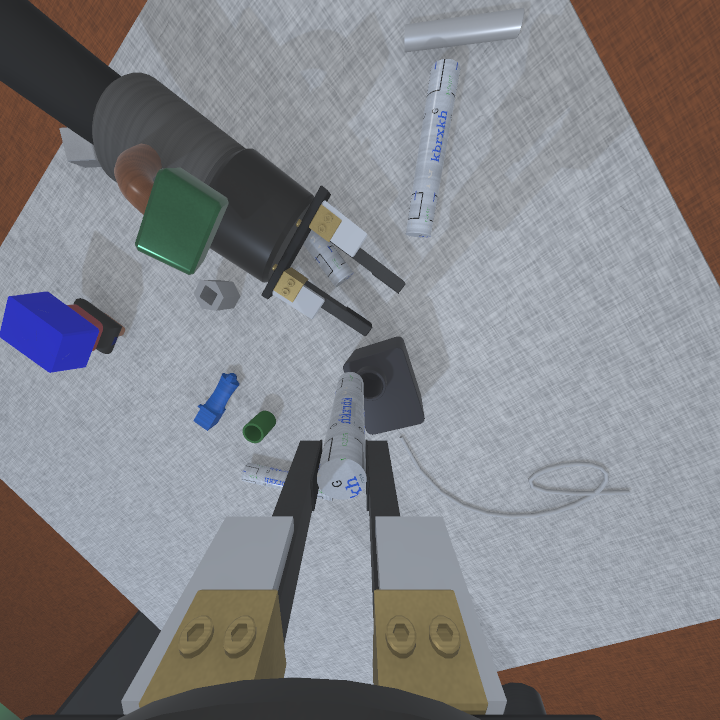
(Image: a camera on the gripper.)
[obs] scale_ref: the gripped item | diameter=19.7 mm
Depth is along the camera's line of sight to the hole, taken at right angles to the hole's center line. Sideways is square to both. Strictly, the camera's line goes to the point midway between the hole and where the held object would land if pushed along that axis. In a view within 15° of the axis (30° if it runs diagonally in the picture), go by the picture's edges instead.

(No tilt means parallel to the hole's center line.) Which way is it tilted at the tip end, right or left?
left
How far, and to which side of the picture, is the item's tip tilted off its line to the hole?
8° to the left
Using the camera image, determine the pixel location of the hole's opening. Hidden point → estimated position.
[369, 385]
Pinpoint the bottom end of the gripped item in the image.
[350, 384]
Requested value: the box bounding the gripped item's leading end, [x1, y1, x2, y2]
[337, 371, 363, 395]
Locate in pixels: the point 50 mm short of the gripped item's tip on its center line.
[347, 415]
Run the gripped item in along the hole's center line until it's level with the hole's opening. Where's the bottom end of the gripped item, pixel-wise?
[350, 383]
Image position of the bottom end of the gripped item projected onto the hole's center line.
[368, 386]
